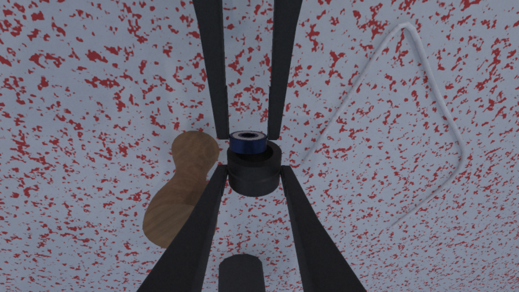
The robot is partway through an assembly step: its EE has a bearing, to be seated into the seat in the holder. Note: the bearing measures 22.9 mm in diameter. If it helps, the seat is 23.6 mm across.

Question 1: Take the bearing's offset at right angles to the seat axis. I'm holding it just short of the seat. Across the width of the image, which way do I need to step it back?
To the right.

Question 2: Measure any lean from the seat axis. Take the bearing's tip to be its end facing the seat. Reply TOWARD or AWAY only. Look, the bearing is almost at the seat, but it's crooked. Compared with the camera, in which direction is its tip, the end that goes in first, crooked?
TOWARD
